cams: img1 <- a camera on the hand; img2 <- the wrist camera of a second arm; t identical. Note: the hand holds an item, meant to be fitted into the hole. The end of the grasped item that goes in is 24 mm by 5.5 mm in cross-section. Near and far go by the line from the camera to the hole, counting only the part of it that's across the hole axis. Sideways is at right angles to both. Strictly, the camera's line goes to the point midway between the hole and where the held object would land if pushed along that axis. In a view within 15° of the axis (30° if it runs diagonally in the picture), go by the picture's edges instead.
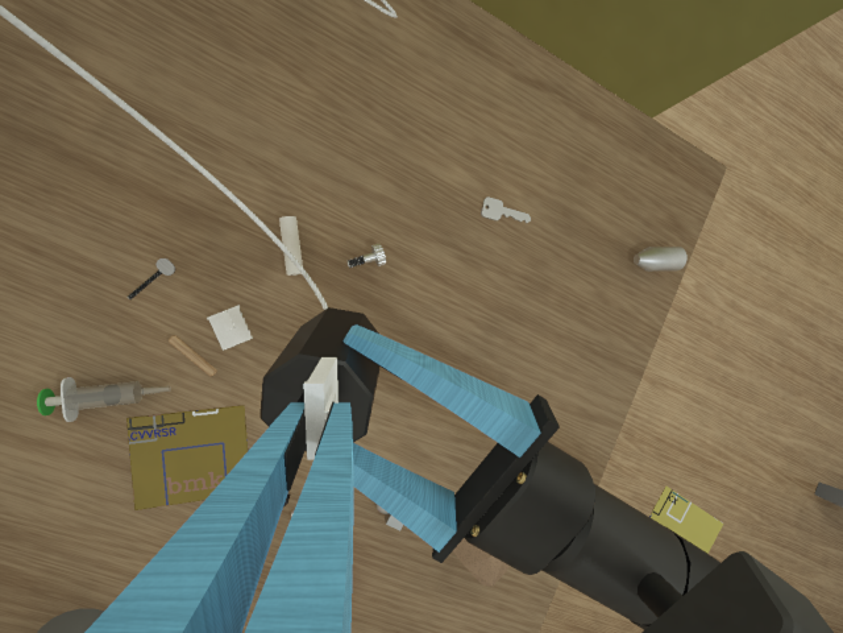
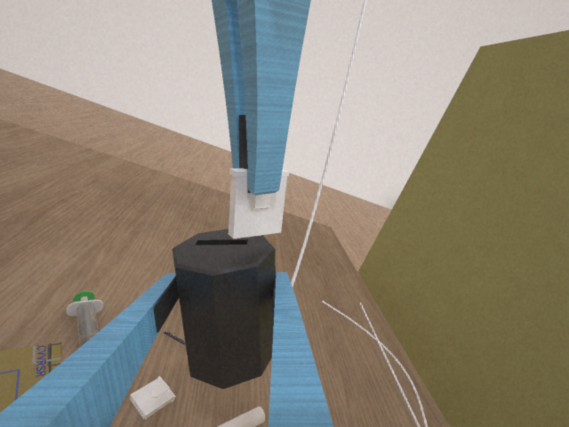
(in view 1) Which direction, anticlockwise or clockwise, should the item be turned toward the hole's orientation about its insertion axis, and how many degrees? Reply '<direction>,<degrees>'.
clockwise,32
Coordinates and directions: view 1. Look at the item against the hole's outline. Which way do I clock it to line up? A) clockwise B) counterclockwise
A
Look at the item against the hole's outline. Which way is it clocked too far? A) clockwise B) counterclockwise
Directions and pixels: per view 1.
B
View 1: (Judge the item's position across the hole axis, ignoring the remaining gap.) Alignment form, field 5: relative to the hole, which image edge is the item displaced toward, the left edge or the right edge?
Right edge
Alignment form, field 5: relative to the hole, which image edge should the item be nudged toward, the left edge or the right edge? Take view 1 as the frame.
Left edge
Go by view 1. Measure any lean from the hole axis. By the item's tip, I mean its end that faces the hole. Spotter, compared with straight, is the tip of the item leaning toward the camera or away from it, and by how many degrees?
Away from the camera, 7°
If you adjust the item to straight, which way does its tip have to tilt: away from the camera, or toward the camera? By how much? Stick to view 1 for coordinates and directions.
Toward the camera, 7 degrees
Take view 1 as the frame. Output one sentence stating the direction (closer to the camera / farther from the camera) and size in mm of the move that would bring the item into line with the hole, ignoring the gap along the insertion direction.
Move it 15.7 mm farther from the camera.
